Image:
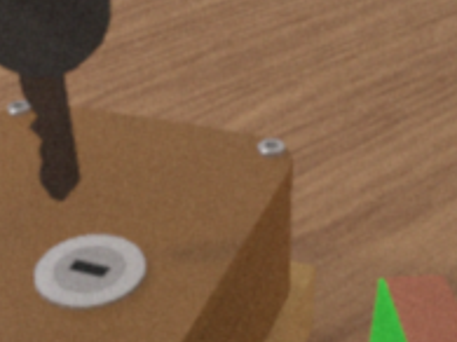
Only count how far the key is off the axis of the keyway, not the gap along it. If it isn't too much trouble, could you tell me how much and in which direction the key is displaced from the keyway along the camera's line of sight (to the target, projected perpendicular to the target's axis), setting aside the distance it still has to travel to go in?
2.3 mm away from the camera

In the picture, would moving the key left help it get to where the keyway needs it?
No
